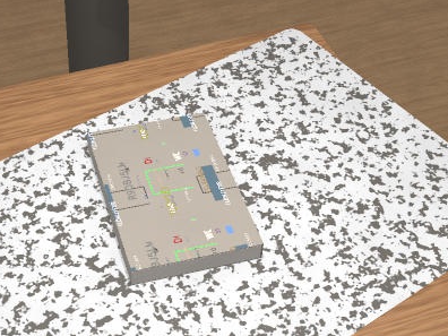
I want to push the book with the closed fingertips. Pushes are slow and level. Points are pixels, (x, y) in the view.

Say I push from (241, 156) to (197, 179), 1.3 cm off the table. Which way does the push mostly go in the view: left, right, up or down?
left

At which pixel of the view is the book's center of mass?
(170, 192)

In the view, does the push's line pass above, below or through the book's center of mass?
Through it

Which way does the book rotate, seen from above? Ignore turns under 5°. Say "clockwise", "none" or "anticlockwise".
none
